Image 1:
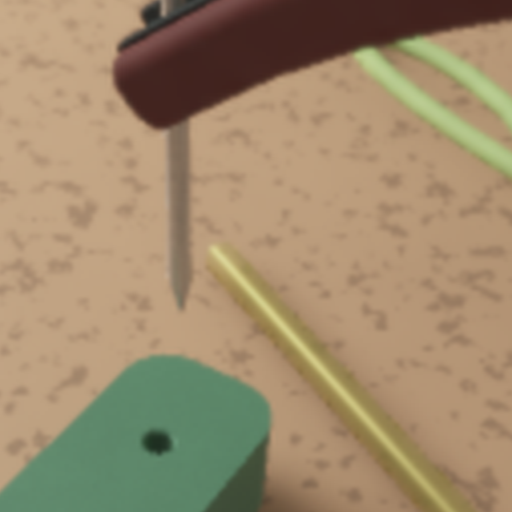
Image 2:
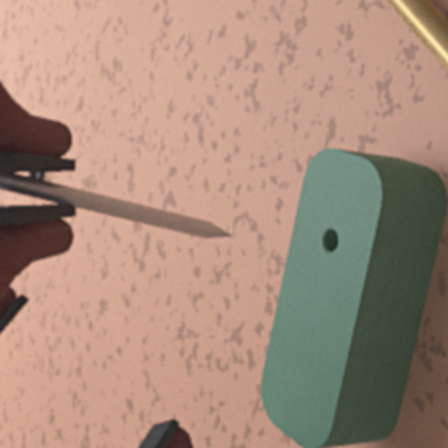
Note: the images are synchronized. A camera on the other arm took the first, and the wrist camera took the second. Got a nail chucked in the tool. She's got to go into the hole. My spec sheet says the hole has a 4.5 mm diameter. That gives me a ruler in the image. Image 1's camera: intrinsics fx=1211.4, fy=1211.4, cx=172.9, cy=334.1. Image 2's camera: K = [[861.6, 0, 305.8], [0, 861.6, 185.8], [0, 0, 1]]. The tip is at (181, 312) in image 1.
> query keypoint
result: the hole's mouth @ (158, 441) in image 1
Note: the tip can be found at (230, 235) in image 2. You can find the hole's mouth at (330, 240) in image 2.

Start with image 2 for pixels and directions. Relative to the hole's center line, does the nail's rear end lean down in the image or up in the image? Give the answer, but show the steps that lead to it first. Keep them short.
Tip at (230, 235)
30 mm back along its center line: (69, 196)
If it were straight, that would be at (72, 226)
The difference has a component of 30.3 px up in the image
At about 6.19 px/mm, that's 30.3 / 6.19 = 4.9 mm
Its rear end leans asin(4.9 / 30) = 9° that way, so its tip points down in the image
Answer: Up

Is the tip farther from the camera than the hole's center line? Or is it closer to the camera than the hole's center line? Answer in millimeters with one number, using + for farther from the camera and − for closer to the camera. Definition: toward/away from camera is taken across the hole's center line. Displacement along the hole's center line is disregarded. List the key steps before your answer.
Image 2: tip at (230, 235), hole at (330, 240)
Image 1: tip at (181, 312), hole at (158, 441)
Let g be the gap along the axis, d the offset away from image 2's camera, and s the offset downward in image 2
s ≈ 0.1 mm
In image 2 it looks 18.1 mm out along the axis: 0.77 g + 0.63 d = 18.1
In image 1 it looks 2.4 mm across the axis (right is positive): -0.95 d - 0.3 s = 2.4
Solving: g = 25.6 mm, d = -2.6 mm
Answer: -2.6

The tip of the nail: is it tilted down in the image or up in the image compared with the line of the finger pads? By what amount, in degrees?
15° down

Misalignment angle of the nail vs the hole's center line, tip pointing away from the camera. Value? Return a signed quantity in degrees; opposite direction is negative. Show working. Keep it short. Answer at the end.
If it were straight, the nail would be seen about 57° from end-on
It's seen about 64° from end-on
Its rear end leans 64 - 57 = 7° farther from the camera, so its tip points closer to the camera
Answer: -7

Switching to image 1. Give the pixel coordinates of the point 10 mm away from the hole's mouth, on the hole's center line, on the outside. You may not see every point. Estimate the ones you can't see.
(160, 392)

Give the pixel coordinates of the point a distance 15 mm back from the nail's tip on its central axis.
(179, 207)

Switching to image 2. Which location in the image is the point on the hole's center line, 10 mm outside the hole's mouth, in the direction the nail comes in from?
(290, 238)

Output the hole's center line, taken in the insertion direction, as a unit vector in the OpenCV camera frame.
[0.79, 0.08, 0.61]

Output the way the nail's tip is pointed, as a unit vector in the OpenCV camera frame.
[0.83, 0.24, 0.50]

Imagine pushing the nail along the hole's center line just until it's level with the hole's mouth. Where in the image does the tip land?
(338, 241)

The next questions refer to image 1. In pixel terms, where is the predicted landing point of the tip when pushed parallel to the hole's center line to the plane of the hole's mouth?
(175, 446)
